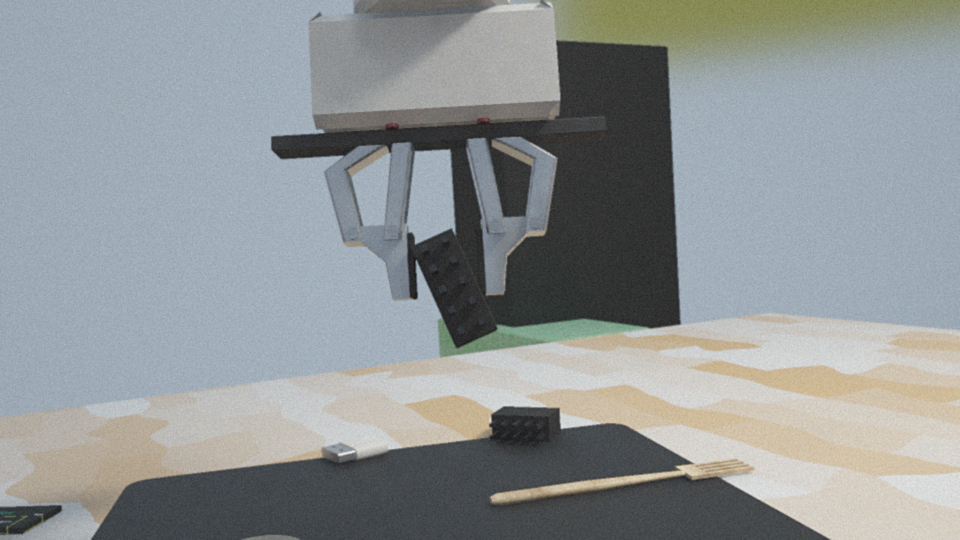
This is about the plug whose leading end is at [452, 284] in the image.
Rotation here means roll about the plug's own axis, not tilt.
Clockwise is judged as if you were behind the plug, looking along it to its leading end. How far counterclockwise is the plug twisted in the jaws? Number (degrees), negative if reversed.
-21
